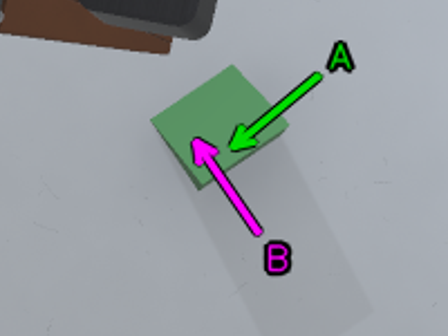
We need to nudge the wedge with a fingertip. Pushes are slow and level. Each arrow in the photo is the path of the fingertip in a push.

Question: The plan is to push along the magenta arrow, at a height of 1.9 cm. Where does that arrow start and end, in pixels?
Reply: From (258, 232) to (196, 142)

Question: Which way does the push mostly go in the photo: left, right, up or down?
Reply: up

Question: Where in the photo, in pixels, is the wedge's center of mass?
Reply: (224, 134)

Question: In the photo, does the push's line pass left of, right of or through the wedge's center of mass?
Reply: Left of it

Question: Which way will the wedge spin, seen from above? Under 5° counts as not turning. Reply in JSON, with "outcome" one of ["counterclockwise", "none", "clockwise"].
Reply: {"outcome": "clockwise"}
